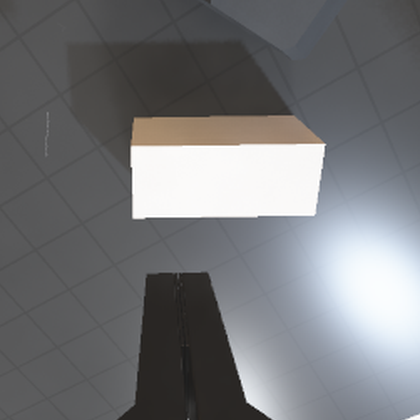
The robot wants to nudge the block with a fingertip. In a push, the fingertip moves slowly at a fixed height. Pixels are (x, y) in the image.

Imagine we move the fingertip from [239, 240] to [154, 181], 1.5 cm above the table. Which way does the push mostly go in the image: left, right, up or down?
left

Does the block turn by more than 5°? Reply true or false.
true
